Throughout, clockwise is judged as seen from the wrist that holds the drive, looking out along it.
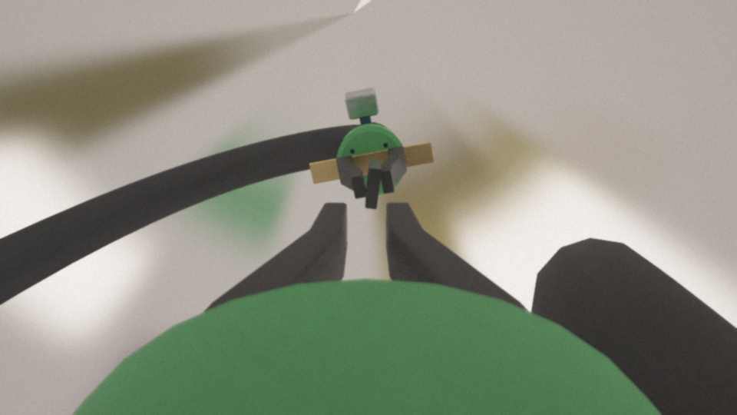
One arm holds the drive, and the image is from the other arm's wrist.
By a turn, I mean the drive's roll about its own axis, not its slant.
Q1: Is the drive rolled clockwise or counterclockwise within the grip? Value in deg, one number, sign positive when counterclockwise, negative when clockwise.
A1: 17
